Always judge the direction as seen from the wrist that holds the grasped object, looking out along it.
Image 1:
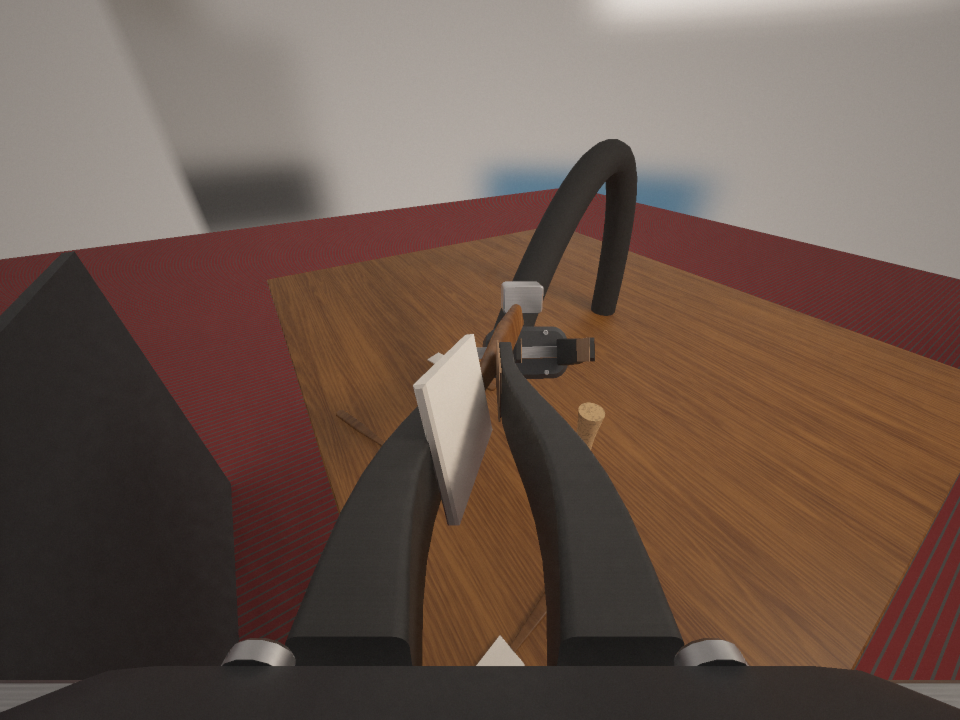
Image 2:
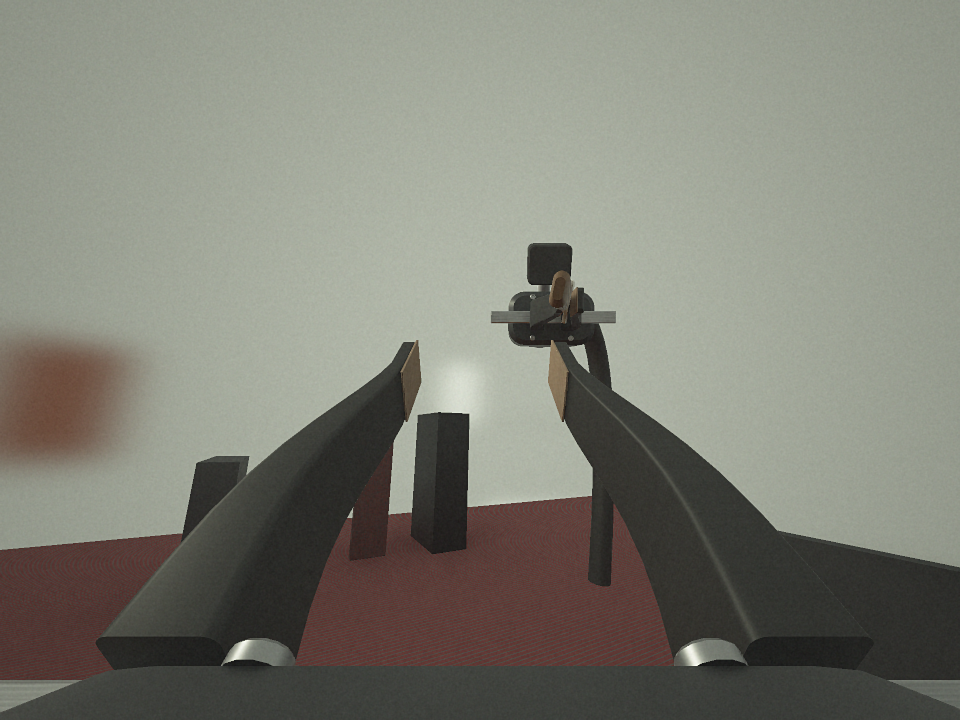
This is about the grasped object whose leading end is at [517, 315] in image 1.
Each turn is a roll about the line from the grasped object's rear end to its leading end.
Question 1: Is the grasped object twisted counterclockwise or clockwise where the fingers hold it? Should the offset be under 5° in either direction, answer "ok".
counterclockwise
